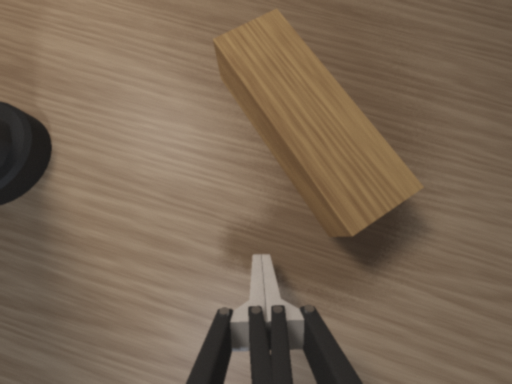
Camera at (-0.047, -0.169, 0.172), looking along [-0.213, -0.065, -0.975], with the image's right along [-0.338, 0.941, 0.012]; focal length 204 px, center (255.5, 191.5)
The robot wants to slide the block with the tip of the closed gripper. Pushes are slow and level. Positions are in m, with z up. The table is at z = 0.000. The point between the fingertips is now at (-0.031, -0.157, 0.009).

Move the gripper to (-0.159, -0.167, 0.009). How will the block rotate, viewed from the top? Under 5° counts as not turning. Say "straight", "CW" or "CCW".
straight
